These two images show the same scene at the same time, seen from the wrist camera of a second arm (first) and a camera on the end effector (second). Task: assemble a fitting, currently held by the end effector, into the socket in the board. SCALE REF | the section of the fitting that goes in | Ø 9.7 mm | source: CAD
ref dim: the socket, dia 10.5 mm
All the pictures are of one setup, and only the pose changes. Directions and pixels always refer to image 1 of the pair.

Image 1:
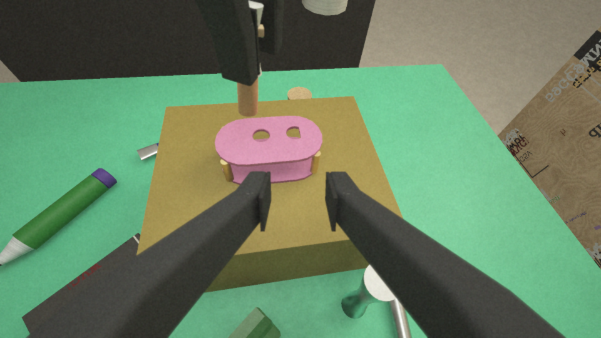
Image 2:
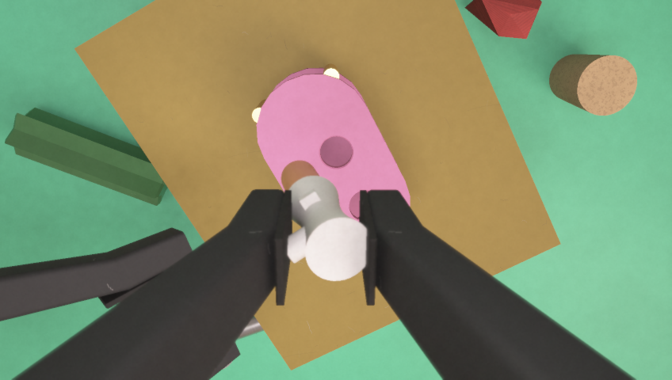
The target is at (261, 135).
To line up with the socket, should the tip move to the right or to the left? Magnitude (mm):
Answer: 5.5 mm right

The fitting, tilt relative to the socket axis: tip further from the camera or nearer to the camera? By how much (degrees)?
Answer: 10° nearer

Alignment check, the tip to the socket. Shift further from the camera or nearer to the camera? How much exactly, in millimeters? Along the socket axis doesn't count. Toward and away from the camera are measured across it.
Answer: 9.2 mm further

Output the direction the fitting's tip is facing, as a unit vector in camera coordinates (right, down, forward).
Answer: [-0.13, 0.73, 0.68]

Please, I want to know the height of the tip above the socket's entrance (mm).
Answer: 27.8

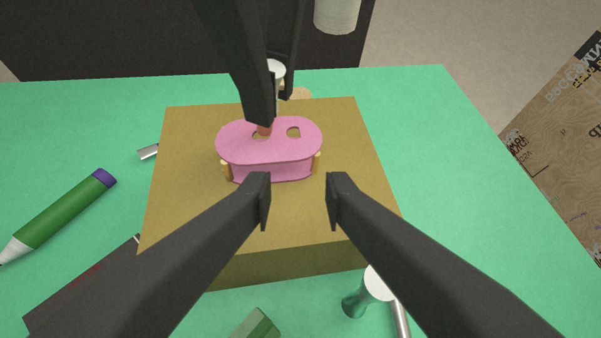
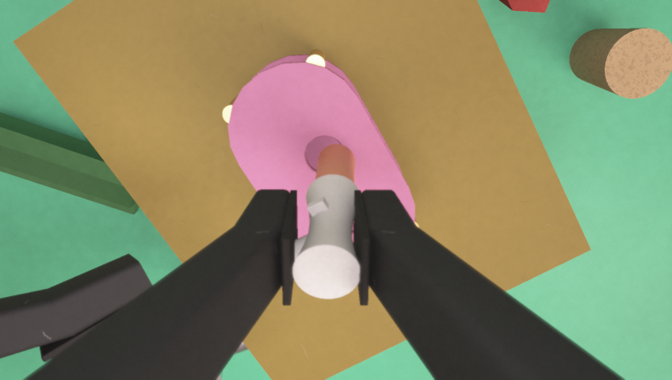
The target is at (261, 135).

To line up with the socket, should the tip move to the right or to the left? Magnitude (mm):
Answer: 2.2 mm left

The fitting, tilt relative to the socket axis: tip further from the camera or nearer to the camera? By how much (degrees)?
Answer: 8° further

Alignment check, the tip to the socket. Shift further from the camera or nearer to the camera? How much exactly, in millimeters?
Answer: 2.4 mm nearer

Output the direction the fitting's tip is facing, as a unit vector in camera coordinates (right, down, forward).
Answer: [-0.20, 0.47, 0.86]

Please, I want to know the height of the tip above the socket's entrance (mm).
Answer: 1.5

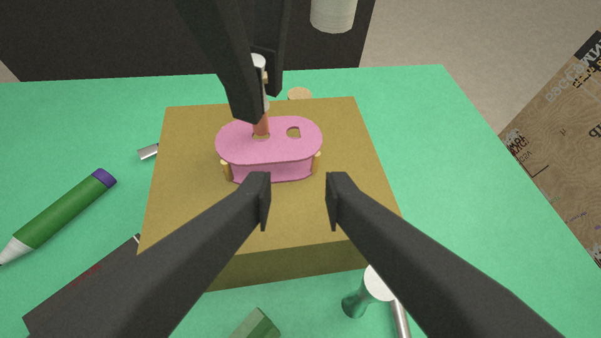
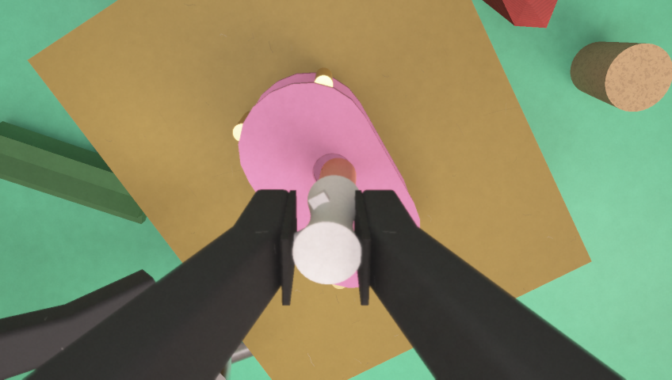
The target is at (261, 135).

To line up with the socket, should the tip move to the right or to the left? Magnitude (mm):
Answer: 0.5 mm left

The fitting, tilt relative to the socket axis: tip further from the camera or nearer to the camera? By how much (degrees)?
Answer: 3° further

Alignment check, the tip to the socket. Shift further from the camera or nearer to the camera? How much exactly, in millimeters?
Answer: 1.5 mm nearer

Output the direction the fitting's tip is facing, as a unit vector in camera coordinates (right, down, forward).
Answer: [-0.04, 0.53, 0.84]

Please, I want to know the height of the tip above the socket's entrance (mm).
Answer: 2.7
